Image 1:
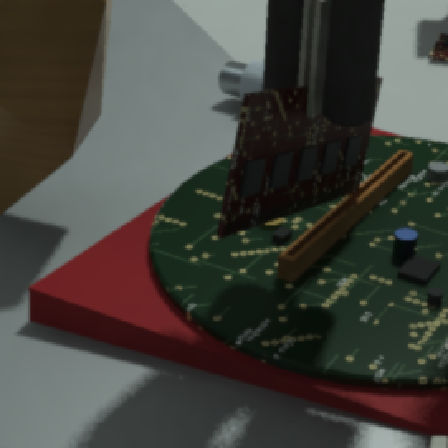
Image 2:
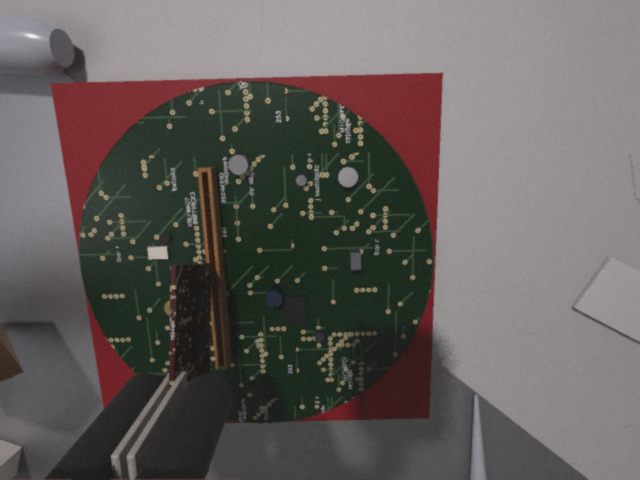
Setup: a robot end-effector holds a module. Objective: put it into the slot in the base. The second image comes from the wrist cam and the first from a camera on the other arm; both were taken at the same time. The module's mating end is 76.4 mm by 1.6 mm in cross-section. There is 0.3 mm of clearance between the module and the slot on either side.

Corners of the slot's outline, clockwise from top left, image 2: x=201, y=174, x=207, y=174, x=224, y=364, x=218, y=364
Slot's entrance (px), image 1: x=353, y=198
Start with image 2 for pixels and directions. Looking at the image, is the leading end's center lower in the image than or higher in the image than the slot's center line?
Lower
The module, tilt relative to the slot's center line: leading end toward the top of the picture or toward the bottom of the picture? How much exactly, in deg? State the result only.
14.6° down
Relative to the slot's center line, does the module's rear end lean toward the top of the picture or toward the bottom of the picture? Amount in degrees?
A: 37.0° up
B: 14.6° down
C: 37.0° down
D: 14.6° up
D
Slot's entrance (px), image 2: x=213, y=274
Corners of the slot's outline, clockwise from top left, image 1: x=287, y=252, x=400, y=152, x=407, y=154, x=294, y=254
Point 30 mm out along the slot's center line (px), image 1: x=361, y=107
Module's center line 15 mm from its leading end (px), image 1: x=306, y=159
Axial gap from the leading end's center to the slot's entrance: 9.7 mm
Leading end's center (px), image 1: x=295, y=212
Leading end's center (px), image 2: x=208, y=365
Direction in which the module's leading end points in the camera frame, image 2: [0.00, 0.04, 1.00]
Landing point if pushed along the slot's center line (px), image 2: x=215, y=352
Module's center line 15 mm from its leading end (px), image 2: x=195, y=378
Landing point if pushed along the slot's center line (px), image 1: x=293, y=243
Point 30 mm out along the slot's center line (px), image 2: x=187, y=304
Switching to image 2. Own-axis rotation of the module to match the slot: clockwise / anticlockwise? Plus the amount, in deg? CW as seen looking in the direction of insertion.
1.5° anticlockwise
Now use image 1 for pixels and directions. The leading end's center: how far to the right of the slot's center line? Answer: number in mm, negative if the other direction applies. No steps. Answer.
-15.9
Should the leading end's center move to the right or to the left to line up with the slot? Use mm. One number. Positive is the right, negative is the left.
+15.9
